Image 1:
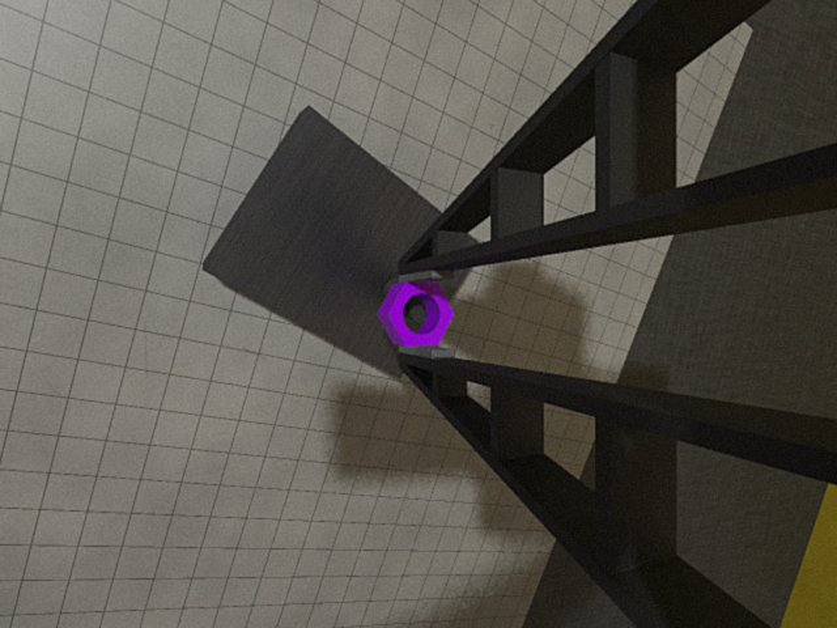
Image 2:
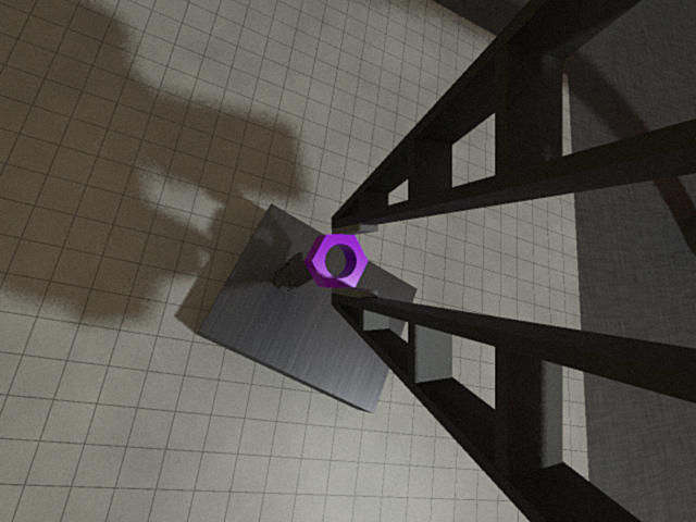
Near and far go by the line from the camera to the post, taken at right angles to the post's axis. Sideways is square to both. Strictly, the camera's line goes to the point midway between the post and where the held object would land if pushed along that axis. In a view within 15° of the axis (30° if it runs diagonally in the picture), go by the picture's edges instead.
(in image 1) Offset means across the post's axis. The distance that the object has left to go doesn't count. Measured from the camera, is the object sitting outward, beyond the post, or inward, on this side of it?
Inward
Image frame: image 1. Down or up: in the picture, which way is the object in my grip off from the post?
down
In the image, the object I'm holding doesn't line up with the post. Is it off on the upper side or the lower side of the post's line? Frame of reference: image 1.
lower
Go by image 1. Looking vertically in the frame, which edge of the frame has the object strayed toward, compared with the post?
The bottom edge
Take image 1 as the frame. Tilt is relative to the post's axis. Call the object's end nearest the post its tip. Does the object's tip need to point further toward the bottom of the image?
No
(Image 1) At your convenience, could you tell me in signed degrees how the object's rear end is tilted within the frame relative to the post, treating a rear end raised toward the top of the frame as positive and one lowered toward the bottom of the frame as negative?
+12°
